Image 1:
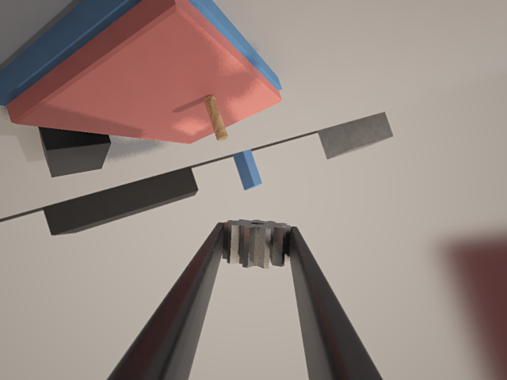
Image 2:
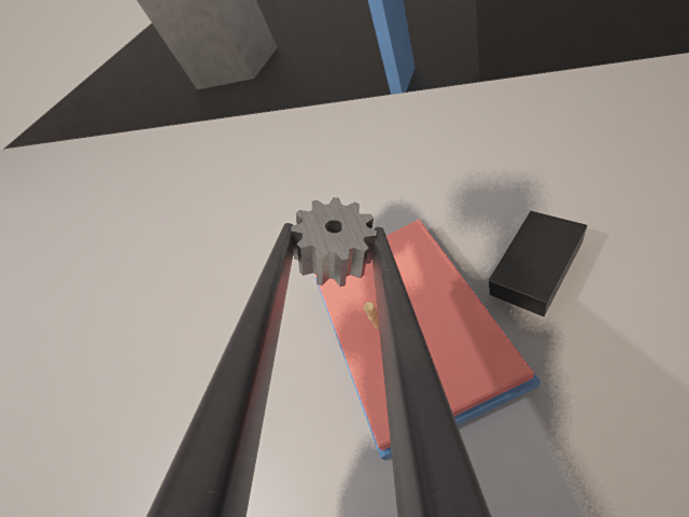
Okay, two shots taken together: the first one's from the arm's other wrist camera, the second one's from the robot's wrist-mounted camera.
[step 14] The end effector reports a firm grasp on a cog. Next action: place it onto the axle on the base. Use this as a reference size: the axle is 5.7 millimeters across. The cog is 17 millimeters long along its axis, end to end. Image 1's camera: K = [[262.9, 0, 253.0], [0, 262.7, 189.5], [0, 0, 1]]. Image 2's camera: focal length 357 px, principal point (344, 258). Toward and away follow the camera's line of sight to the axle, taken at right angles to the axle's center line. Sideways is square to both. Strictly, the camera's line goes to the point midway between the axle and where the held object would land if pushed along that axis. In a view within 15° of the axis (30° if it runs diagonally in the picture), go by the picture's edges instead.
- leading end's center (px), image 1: (257, 223)
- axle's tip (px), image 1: (222, 139)
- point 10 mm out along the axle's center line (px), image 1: (229, 158)
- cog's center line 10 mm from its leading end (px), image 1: (256, 244)
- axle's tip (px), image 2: (368, 306)
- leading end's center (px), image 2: (333, 254)
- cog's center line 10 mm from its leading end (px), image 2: (333, 238)
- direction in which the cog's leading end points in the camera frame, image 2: [-0.05, 0.62, 0.79]
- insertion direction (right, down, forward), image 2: [0.32, 0.58, 0.75]
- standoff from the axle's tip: 43.9 mm
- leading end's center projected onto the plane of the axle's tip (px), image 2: (363, 305)
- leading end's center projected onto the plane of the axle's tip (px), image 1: (228, 137)
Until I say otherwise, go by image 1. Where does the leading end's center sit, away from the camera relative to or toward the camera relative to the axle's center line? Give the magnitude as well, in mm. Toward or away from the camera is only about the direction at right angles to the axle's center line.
0.7 mm away
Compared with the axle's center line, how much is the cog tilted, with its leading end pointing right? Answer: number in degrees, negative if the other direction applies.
22
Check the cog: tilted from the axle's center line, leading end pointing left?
no
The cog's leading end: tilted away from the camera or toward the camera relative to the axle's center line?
toward
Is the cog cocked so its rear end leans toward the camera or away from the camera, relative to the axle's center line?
away
